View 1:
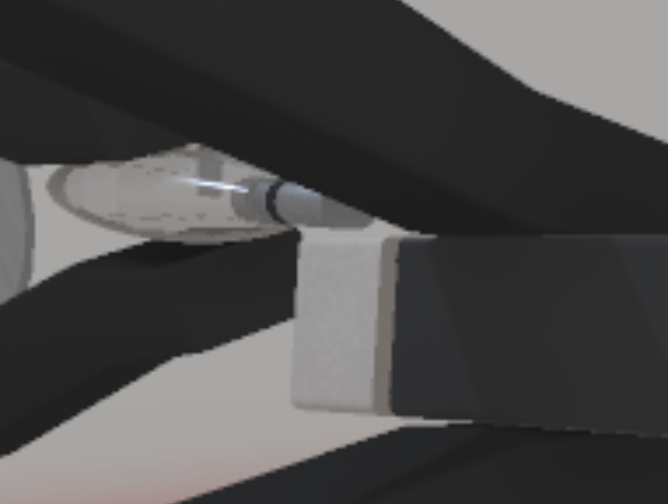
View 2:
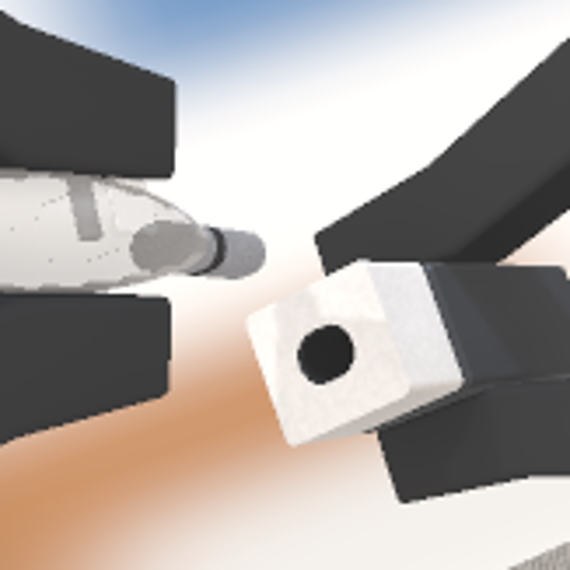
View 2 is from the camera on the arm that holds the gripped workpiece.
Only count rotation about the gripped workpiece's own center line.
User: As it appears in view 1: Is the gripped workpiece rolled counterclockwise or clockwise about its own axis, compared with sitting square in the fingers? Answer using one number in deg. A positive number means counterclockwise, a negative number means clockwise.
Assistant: -20.3
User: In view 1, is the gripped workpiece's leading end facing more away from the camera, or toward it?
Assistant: toward
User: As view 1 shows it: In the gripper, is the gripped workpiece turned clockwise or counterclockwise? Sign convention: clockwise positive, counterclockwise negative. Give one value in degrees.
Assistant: 20.3
